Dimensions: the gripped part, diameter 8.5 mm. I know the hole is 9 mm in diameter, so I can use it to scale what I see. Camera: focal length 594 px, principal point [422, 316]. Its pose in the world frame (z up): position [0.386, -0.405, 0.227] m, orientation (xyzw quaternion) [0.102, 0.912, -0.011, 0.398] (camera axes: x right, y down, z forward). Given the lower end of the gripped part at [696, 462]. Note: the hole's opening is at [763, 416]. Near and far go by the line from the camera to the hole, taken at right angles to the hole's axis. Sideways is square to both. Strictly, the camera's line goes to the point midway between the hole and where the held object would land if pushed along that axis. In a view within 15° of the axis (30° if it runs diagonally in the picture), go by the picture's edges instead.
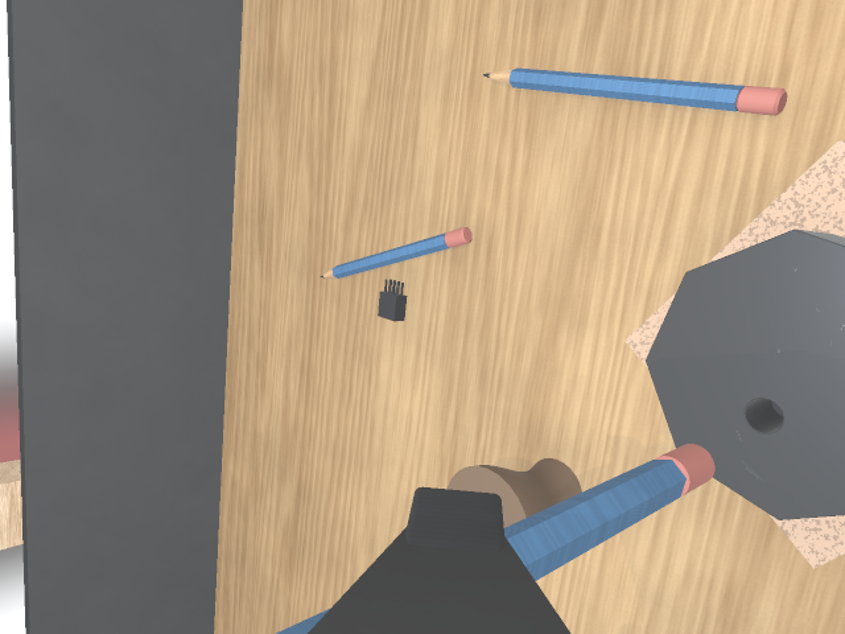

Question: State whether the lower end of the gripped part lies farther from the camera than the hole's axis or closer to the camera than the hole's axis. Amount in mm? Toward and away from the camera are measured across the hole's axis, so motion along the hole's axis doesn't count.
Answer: 1.8 mm farther
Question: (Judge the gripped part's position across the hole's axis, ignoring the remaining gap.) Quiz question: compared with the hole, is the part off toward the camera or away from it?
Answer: Away from it
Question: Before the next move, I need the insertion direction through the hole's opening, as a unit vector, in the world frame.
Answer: [0.00, 0.00, -1.00]
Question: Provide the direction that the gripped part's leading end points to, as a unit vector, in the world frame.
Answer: [-0.04, 0.00, -1.00]
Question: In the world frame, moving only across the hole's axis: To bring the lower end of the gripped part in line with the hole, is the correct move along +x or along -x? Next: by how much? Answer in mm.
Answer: 0.8 mm -x
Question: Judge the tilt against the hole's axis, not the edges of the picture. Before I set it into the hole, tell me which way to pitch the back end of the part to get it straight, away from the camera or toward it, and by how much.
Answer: Toward the camera by 2°
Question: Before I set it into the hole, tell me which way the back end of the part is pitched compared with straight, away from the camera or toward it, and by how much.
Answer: Away from the camera by 2°
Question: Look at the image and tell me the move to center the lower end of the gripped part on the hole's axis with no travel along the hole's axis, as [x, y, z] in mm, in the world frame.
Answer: [-0.8, -2.6, 0.0]
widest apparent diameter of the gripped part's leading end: 34 px
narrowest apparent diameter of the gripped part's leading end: 27 px
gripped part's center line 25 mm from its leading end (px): [636, 493]
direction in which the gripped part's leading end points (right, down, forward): [0.75, -0.07, 0.65]
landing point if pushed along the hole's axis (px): [762, 426]
